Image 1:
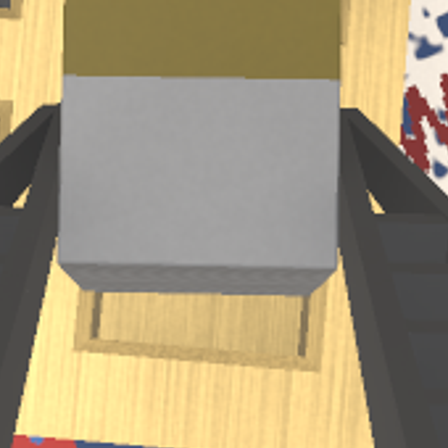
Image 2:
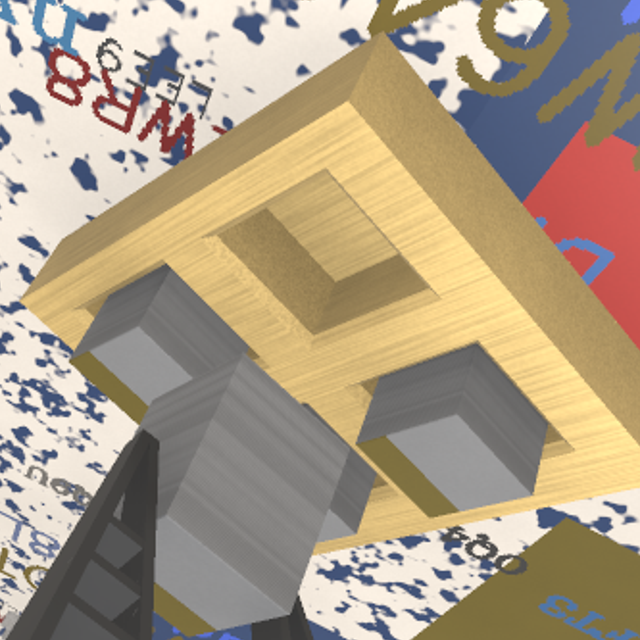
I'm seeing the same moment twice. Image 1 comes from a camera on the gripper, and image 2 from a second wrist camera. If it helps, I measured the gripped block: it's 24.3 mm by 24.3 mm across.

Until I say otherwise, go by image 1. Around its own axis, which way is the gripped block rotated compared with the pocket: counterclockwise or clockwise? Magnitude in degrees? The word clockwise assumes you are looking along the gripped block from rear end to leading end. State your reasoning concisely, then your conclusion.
Across its leading end, its midline runs from (86, 180) to (311, 184)
Matched to the pocket, that would run from (87, 173) to (310, 191)
So it's rolled about 4° counterclockwise
So: 4° counterclockwise
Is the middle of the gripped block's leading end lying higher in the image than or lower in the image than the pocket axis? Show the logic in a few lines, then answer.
Leading end at (198, 182), pocket at (206, 238)
Gap along the axis ≈ 36.5 mm
Pushed straight in, it lands at (197, 224)
Its miss has a component of 14.3 px toward the top of the picture
Scale that way ≈ 7.45 px/mm
Offset = 14.3 / 7.45 = 1.9 mm
So: Higher
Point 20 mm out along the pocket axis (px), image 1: (208, 219)
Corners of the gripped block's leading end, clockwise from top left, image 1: (89, 70), (312, 73), (309, 296), (83, 291)
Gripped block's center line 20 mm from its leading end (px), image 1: (199, 149)
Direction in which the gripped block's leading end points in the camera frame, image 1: [0.03, 0.07, 1.00]
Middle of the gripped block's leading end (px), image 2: (249, 422)
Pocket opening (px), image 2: (316, 268)
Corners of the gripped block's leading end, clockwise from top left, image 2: (153, 398), (244, 351), (350, 447), (253, 483)
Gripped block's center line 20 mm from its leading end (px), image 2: (205, 519)
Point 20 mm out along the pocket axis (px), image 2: (282, 343)
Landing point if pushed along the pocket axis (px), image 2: (314, 276)
